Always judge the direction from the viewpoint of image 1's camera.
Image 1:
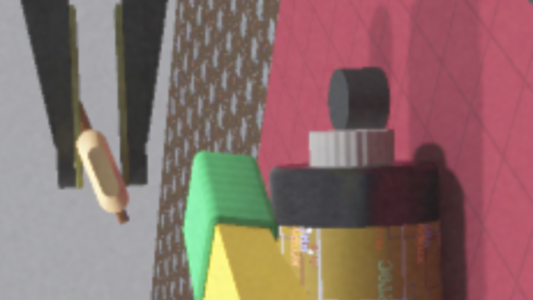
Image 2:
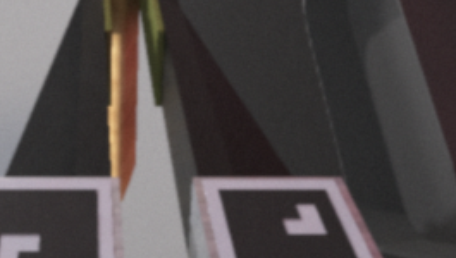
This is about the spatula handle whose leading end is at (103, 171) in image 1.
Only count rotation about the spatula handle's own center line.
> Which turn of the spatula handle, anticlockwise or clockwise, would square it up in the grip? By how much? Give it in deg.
Clockwise, 20°
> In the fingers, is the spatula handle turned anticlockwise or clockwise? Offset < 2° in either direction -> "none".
Anticlockwise
